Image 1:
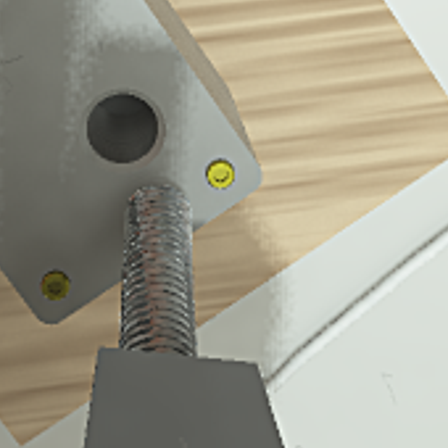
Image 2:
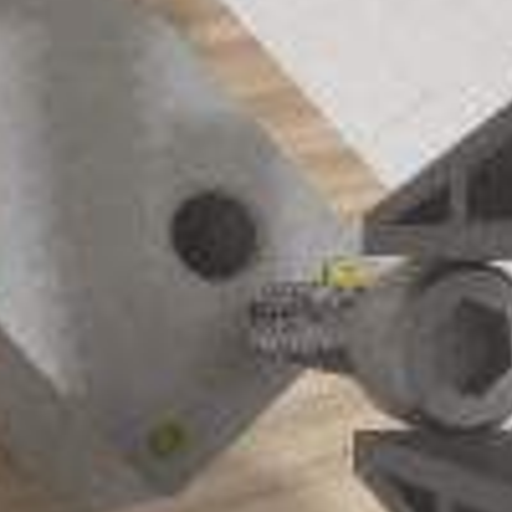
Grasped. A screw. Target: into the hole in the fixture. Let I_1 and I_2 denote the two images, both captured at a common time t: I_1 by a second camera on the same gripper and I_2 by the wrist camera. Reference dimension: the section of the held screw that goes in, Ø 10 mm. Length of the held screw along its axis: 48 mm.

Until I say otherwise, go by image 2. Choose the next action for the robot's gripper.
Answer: Swing the screw's rear end 15° toward the top of the picture, pivoting on its tip. Move the screw 7.4 mm left and 10.6 mm toward the top of the picture. Then guide it straight in.
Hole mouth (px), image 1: x=122, y=130
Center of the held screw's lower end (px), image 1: x=158, y=210
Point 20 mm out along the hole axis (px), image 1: x=122, y=177
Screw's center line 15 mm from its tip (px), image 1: x=157, y=277
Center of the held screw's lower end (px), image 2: x=281, y=319
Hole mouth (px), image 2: x=217, y=233
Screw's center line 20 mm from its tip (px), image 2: x=347, y=330
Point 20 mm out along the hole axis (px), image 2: x=274, y=184
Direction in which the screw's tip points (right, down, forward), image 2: [-0.33, 0.03, 0.94]
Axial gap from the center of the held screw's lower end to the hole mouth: 2.1 mm
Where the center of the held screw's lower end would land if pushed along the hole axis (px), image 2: x=274, y=323
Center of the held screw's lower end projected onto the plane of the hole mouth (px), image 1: x=157, y=205
